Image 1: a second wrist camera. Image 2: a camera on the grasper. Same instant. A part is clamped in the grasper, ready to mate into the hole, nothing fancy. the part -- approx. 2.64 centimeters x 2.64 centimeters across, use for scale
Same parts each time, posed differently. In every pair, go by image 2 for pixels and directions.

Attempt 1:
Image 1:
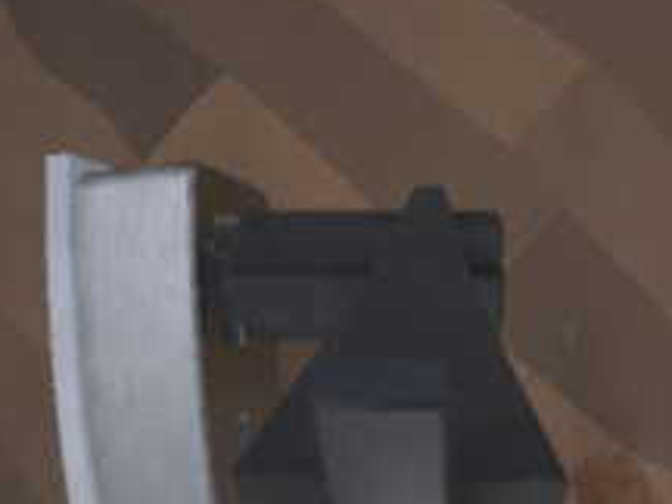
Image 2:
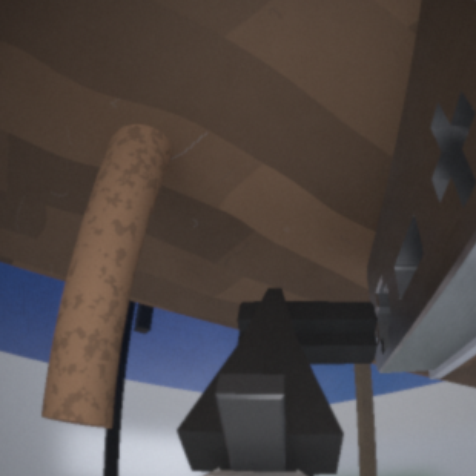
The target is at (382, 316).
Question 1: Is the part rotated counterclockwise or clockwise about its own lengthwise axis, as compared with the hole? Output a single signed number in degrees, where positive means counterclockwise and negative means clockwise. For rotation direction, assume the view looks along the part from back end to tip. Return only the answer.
26
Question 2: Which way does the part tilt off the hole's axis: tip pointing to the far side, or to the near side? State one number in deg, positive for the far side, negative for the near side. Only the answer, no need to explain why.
3
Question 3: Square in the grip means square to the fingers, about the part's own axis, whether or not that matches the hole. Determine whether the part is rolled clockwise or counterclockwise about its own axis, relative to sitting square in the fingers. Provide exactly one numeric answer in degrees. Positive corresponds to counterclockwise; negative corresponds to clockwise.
-10
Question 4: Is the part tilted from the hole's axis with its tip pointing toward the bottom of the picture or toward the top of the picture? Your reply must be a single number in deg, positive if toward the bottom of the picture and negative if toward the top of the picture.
2

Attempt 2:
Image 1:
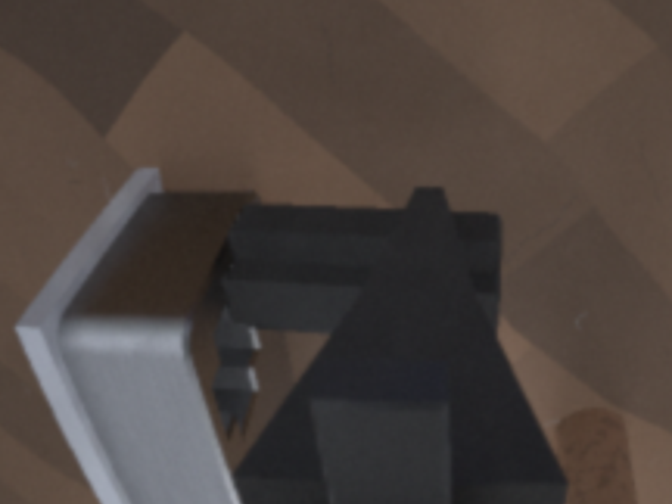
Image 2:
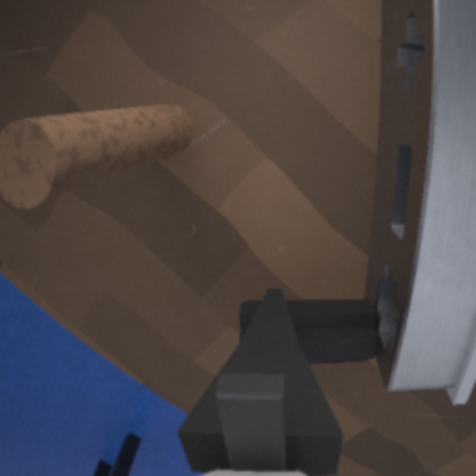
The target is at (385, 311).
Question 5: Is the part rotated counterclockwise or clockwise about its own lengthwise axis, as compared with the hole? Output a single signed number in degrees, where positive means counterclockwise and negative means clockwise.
0
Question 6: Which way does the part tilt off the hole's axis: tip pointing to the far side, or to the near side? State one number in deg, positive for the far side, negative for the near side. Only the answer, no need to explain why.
3
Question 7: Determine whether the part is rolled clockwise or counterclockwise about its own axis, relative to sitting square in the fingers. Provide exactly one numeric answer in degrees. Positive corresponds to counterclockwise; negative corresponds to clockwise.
0
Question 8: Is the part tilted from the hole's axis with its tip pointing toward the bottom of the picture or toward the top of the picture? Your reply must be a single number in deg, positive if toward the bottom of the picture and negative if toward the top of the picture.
-1

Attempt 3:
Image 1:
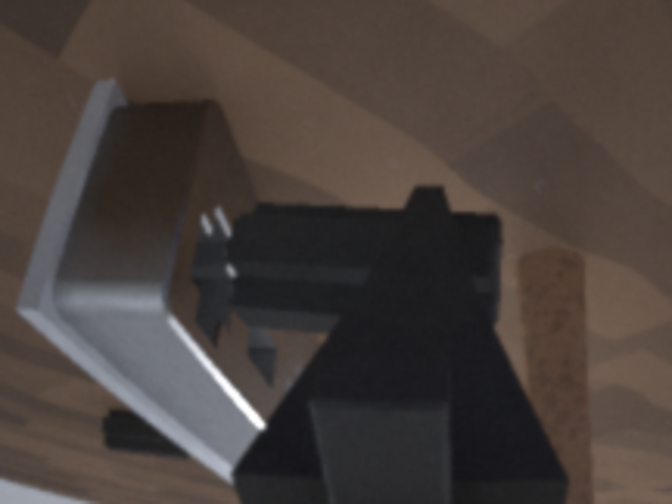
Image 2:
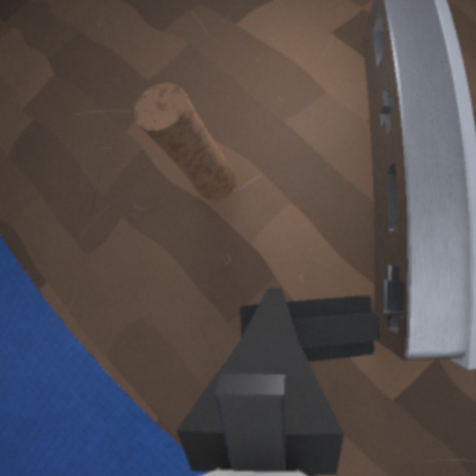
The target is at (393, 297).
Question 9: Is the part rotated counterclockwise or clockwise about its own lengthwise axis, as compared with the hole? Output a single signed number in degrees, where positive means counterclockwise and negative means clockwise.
2
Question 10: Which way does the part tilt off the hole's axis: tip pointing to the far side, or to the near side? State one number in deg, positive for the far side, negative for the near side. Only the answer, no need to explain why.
6
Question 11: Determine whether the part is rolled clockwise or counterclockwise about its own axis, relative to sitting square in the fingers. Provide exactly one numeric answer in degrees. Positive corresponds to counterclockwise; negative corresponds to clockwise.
29
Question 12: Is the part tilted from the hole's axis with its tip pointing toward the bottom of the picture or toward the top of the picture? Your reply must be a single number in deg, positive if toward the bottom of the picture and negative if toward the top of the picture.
-5
